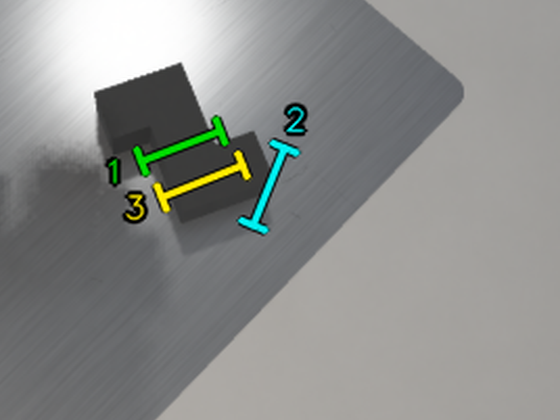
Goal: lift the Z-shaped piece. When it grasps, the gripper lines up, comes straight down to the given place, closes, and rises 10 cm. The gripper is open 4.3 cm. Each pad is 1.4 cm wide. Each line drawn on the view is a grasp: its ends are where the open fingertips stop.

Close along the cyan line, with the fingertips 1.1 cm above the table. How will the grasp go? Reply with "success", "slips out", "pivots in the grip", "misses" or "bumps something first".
slips out
